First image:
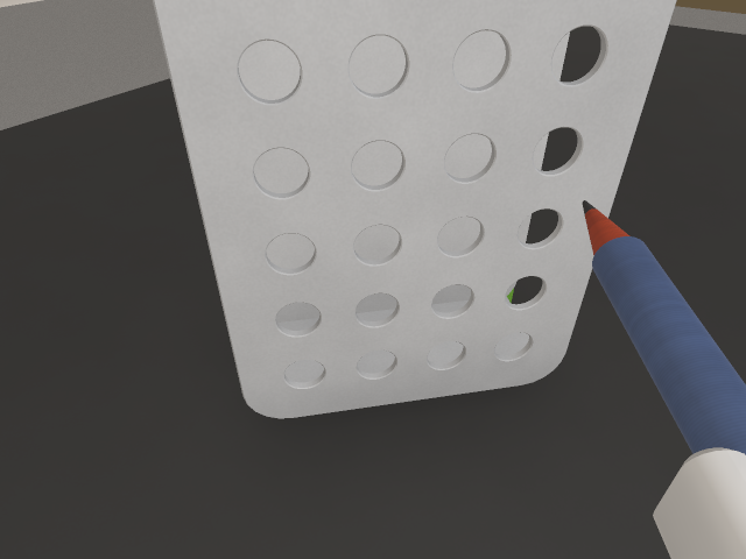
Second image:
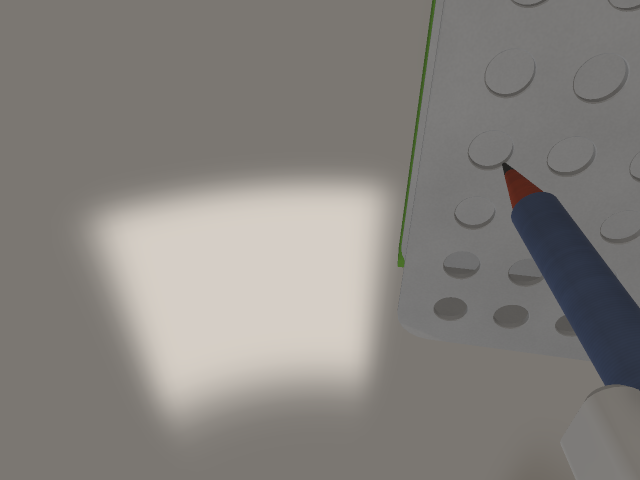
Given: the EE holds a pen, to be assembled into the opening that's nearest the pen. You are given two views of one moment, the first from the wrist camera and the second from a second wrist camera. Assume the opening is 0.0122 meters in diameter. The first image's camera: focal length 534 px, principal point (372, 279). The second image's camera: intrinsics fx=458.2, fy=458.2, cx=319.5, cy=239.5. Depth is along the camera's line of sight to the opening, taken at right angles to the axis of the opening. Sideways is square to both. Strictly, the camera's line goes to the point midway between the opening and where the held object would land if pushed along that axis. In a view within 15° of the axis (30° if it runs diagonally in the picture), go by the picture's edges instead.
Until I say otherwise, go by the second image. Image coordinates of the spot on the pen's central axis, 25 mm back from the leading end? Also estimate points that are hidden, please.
(541, 221)
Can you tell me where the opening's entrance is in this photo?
(490, 151)
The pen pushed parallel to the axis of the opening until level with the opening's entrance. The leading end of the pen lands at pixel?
(496, 136)
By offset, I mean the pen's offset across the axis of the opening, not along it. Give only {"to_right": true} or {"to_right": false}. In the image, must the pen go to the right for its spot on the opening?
{"to_right": false}
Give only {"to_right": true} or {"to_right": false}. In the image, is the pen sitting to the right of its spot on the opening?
{"to_right": true}
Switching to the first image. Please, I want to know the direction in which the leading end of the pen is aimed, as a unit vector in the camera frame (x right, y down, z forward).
[0.00, -0.62, 0.79]
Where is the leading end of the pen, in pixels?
(584, 202)
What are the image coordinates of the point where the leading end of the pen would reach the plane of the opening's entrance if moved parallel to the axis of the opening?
(552, 169)
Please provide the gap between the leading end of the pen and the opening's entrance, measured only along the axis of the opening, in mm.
16
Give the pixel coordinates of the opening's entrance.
(557, 152)
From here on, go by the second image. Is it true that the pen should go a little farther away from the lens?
Yes
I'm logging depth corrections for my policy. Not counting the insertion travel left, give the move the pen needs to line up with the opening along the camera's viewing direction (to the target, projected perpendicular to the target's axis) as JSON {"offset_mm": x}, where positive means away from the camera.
{"offset_mm": 4}
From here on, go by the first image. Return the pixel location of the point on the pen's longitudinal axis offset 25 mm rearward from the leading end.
(626, 270)
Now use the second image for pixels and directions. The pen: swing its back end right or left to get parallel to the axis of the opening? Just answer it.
Left
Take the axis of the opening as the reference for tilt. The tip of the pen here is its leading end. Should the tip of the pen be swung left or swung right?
It should be swung right.
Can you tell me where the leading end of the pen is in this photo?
(504, 164)
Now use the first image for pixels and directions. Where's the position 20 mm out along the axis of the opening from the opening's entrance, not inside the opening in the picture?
(600, 192)
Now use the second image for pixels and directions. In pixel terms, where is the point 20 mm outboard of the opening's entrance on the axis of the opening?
(499, 186)
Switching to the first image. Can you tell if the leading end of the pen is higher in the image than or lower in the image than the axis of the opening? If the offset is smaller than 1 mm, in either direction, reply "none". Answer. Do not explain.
Lower
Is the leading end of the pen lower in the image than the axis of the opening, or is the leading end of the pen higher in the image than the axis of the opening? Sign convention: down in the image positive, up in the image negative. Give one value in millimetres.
4
